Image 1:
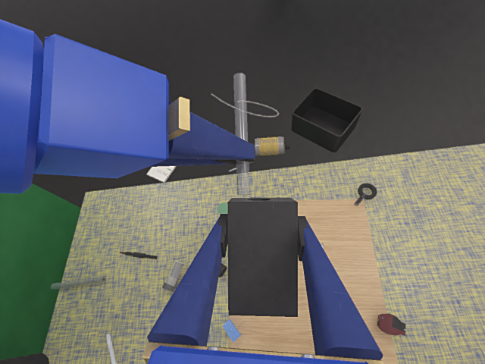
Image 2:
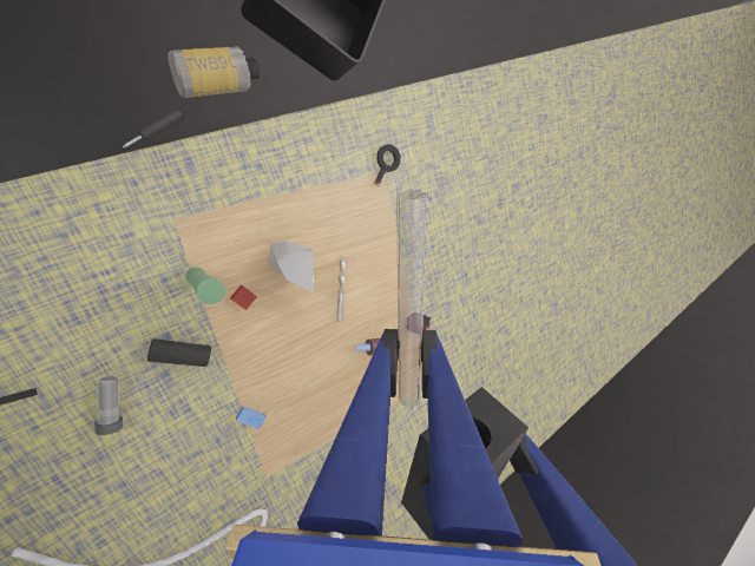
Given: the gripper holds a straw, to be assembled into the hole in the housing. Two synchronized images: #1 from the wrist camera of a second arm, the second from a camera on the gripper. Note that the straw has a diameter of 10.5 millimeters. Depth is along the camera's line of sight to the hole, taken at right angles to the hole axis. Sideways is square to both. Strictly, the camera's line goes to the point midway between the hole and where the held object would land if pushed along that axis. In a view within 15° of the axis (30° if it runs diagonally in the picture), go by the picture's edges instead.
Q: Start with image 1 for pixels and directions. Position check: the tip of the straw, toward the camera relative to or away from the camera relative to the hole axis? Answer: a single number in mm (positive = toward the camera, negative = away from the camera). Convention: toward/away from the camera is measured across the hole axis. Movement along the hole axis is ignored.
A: -31.2

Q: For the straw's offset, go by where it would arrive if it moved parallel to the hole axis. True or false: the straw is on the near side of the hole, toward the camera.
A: False

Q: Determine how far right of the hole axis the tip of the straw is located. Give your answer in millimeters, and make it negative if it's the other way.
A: -11.7

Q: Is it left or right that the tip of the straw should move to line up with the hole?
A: right

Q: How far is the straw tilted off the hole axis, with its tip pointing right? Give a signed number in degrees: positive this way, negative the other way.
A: 2

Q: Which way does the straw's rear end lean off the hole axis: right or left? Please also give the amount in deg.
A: left, 2°

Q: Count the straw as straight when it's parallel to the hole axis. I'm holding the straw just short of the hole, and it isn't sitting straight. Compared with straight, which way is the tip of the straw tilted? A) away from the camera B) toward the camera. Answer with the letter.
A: B

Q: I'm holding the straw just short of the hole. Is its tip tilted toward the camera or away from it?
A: Toward the camera.
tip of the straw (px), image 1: (243, 194)
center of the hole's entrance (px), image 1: (259, 199)
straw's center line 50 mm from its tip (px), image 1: (241, 136)
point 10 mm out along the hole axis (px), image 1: (259, 185)
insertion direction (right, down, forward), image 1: [0.01, 1.00, 0.02]
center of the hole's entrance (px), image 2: (473, 433)
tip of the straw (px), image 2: (409, 398)
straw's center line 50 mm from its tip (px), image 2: (410, 319)
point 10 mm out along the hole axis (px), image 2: (478, 421)
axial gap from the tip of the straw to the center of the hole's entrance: 0.9 mm
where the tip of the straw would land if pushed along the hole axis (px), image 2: (408, 399)
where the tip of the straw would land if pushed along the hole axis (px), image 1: (243, 195)

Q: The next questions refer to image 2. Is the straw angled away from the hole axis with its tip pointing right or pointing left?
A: right
